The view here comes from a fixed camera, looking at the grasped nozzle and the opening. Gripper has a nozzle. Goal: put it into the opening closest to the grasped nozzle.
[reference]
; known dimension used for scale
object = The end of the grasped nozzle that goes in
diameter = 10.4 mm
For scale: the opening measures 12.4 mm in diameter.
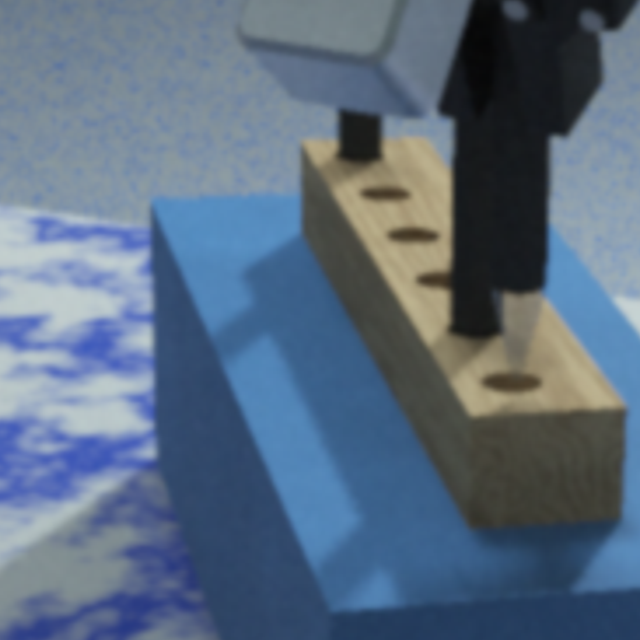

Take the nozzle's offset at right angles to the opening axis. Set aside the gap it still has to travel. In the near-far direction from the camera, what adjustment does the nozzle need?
Move it farther from the camera.
